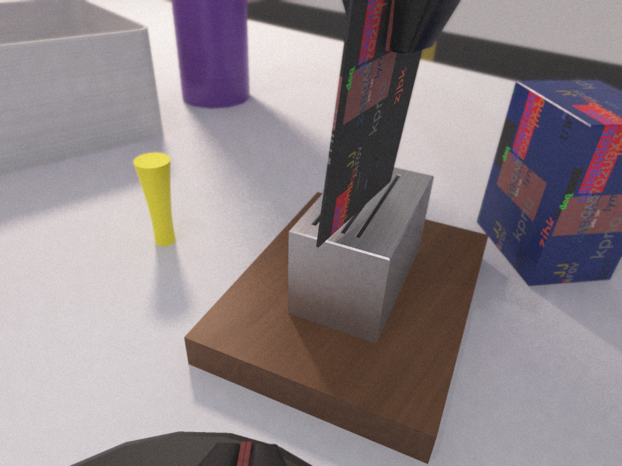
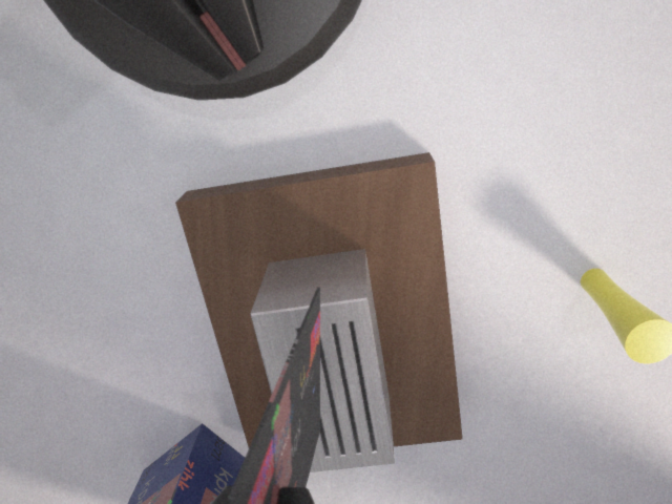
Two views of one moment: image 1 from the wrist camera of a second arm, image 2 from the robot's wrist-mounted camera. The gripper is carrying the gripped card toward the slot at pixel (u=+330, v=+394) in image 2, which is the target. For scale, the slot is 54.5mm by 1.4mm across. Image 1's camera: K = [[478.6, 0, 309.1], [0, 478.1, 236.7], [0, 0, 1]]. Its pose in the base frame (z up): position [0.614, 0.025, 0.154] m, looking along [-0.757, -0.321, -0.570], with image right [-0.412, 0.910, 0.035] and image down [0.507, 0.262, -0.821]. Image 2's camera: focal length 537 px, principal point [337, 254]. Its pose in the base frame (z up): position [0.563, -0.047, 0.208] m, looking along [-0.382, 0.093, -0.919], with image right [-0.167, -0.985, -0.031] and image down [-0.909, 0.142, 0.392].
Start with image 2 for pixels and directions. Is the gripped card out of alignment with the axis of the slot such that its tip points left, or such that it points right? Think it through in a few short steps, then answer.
Tip at [318, 362]
50 mm back along its center line: [284, 471]
If it were straight, that would be at [306, 481]
The difference has a component of 22.1 px left
At about 4.13 px/mm, that's 22.1 / 4.13 = 5.4 mm
Its rear end leans asin(5.4 / 50) = 6° that way, so its tip points right
Answer: Right

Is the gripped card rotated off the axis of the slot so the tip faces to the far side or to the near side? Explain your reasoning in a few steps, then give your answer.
If it were straight, the gripped card would be seen about 35° from end-on
It's seen about 33° from end-on
Its rear end leans 35 - 33 = 2° to the near side, so its tip points to the far side
Answer: Far side

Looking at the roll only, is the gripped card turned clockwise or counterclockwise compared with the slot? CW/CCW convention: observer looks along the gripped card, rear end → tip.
Clockwise

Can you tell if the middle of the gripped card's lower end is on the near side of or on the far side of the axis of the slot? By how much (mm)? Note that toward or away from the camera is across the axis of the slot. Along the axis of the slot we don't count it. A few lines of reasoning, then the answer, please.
Image 2: tip at [318, 362], slot at [330, 394]
Image 1: tip at [356, 211], slot at [366, 199]
Let g be the gap along the axis, d the offset away from image 2's camera, and s the offset to the right in image 2
s ≈ -4.7 mm
In image 2 it looks -9.9 mm out along the axis: 0.61 g + 0.79 d + 0.02 s = -9.9
In image 1 it looks -5.0 mm out along the axis: 0.87 g + 0.43 d + 0.24 s = -5.0
Solving: g = 2.7 mm, d = -14.5 mm
Answer: Near side, 14.5 mm
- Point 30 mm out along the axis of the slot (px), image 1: [375, 129]
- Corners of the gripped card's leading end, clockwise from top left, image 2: [317, 291], [320, 291], [320, 427], [317, 426]
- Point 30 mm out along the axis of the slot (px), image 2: [325, 459]
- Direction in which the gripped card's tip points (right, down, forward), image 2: [0.13, -0.34, 0.93]
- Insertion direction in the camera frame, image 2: [0.03, -0.39, 0.92]
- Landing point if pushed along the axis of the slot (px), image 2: [319, 357]
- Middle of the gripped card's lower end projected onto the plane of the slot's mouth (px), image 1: [356, 217]

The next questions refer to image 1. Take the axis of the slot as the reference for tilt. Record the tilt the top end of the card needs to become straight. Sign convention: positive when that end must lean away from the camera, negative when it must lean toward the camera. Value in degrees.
5°
